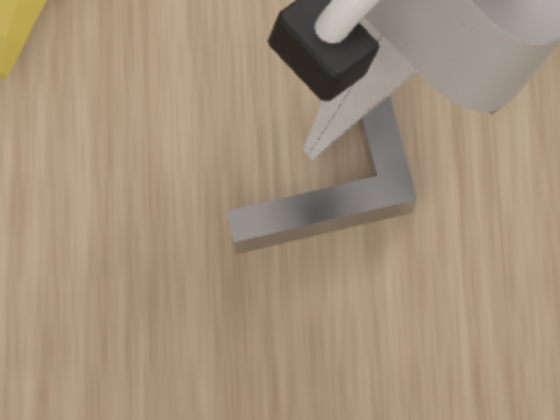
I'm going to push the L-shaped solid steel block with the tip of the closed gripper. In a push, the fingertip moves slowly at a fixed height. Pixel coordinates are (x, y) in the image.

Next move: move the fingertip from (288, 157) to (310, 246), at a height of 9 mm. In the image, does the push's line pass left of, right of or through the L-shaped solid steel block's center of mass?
Left of it

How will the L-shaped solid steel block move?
It slides, and turns counterclockwise by about 20° (seen from above).
